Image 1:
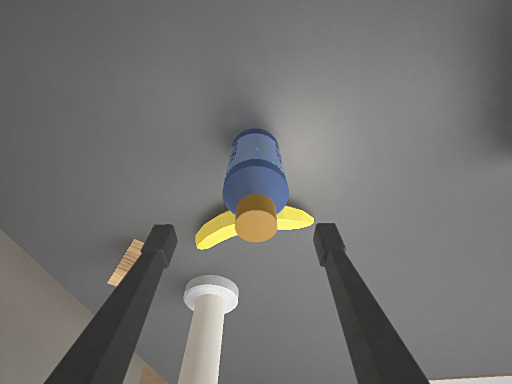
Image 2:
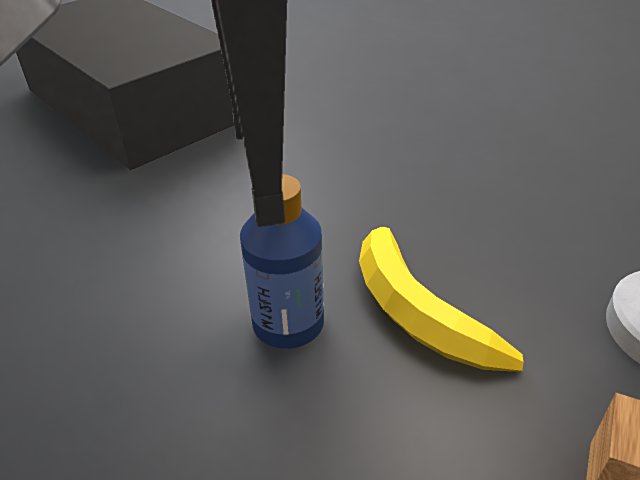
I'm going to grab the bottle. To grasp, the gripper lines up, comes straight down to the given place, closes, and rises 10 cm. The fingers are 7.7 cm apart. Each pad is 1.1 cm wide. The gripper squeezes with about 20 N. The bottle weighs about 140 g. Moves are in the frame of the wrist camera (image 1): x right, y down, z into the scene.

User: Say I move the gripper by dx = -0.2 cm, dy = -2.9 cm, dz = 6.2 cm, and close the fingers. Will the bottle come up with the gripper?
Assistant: Yes
